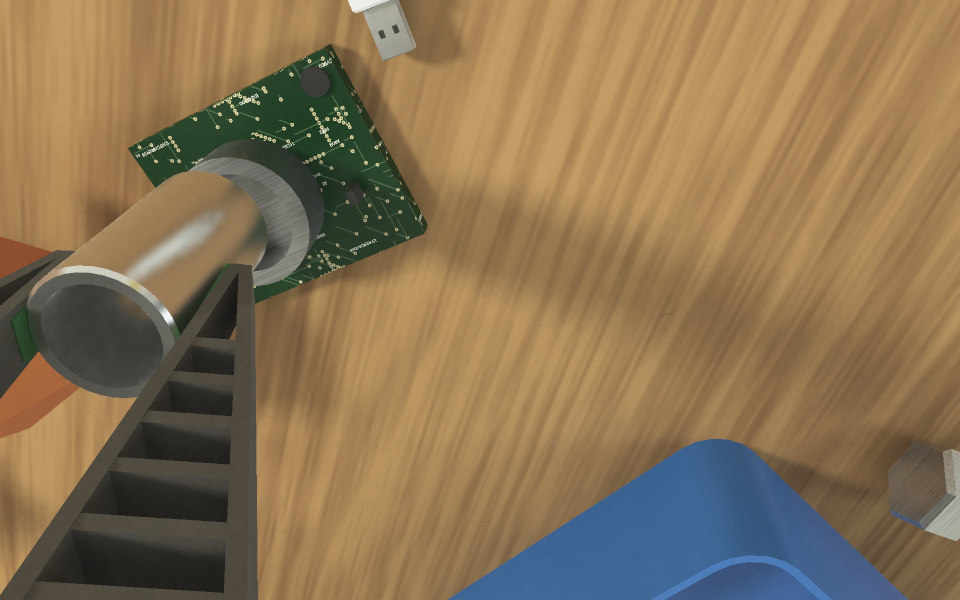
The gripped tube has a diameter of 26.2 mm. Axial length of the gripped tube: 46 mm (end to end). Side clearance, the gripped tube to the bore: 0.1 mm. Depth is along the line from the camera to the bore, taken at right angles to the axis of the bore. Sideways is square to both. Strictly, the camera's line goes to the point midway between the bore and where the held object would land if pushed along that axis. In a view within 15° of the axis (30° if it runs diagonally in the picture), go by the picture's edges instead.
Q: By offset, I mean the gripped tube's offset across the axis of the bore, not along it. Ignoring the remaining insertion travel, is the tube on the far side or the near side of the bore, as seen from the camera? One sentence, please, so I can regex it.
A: It is on the near side.
